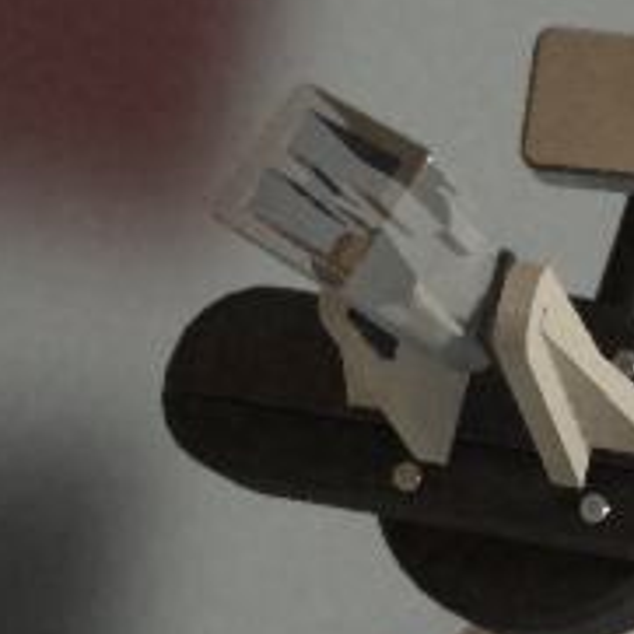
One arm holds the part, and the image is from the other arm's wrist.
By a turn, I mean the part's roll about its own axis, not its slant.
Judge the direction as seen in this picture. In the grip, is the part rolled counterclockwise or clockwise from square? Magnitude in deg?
19° clockwise
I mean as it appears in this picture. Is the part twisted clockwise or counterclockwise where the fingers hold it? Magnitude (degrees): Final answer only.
19° clockwise
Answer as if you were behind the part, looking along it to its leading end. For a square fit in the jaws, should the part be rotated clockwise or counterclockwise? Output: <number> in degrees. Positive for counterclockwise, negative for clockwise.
-19
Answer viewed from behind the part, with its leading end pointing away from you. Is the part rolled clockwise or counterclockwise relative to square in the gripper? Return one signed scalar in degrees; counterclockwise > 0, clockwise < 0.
19
